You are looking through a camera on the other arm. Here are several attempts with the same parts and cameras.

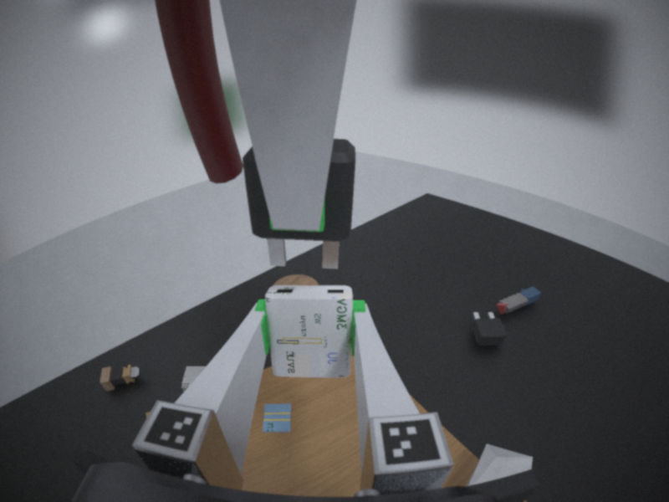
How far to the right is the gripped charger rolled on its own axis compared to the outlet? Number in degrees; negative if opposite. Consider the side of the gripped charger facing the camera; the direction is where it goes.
-2
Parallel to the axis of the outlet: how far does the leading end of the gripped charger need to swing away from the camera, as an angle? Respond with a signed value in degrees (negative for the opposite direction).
-24
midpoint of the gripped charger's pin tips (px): [304, 264]

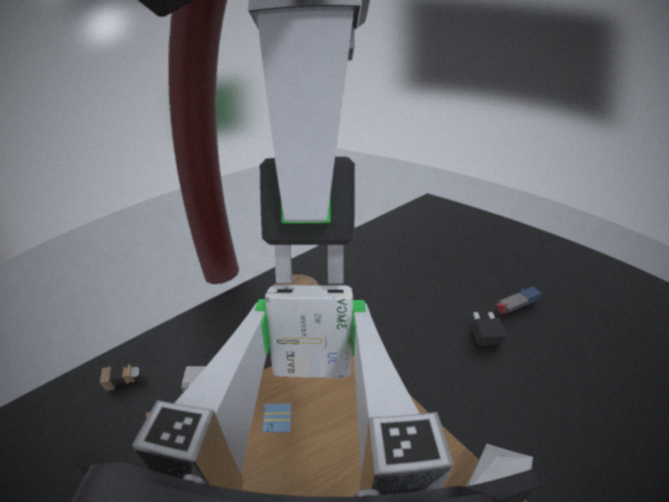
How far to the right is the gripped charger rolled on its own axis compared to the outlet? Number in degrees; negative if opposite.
0
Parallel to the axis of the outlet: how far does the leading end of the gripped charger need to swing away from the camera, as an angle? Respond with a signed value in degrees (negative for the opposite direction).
0
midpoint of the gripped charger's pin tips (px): [309, 282]

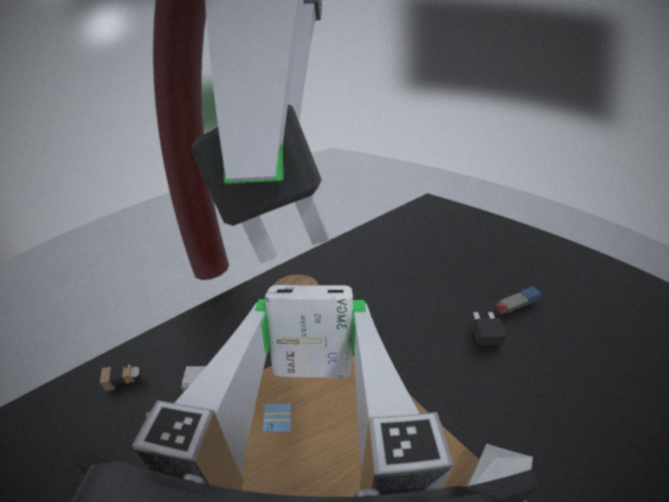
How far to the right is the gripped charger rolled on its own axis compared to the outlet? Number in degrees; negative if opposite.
-6
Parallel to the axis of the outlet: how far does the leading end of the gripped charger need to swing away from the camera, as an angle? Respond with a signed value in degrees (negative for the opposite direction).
-4
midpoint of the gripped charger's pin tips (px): [294, 250]

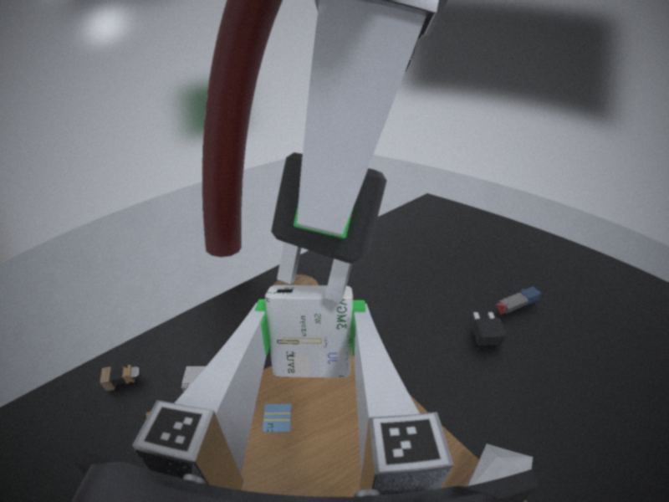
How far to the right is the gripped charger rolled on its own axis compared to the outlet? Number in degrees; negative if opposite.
-21
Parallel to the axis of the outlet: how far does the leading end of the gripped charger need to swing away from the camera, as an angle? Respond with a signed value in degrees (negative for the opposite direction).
-2
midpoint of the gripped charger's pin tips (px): [308, 290]

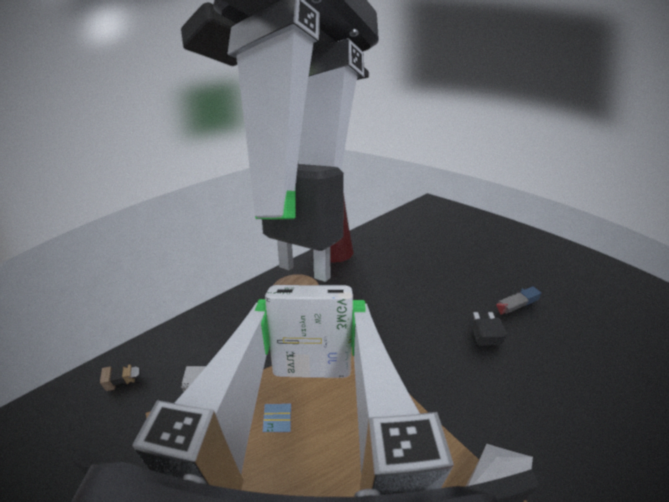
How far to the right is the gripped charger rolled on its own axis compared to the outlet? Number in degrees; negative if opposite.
-31
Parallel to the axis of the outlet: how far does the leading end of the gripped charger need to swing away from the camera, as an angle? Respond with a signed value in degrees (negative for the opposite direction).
-10
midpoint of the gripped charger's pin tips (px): [303, 273]

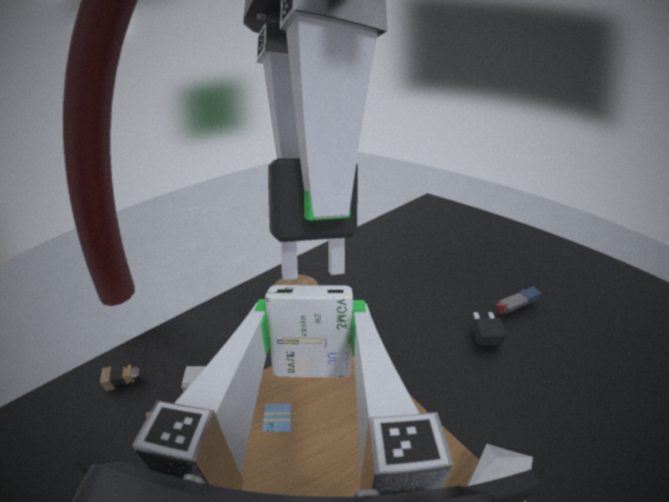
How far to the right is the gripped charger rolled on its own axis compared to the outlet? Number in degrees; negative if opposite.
19
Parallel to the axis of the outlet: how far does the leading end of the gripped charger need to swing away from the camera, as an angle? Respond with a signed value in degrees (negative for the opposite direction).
0
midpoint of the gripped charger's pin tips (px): [313, 275]

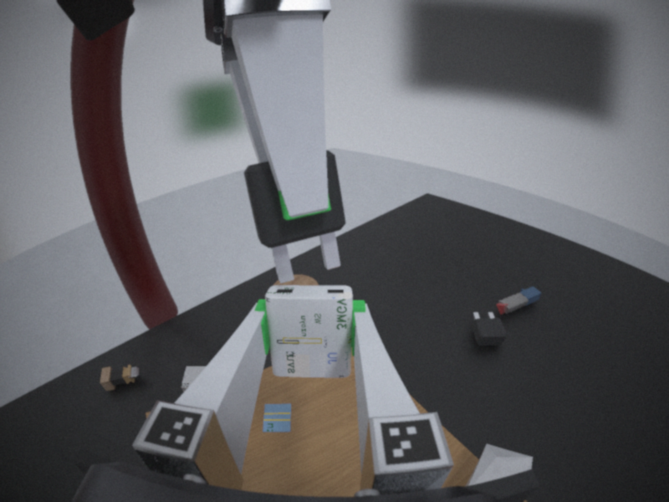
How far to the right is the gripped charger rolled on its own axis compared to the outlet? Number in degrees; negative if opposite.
20
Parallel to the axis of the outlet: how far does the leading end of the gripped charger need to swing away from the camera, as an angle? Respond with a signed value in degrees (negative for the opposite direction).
-4
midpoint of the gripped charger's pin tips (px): [310, 273]

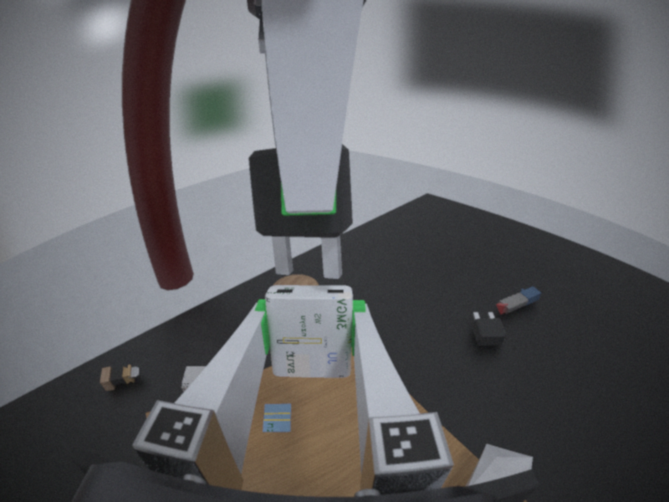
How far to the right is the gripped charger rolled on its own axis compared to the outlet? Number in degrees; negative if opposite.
-19
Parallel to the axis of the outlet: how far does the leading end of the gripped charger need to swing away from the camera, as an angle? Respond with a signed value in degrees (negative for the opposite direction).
-3
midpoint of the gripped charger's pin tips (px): [308, 275]
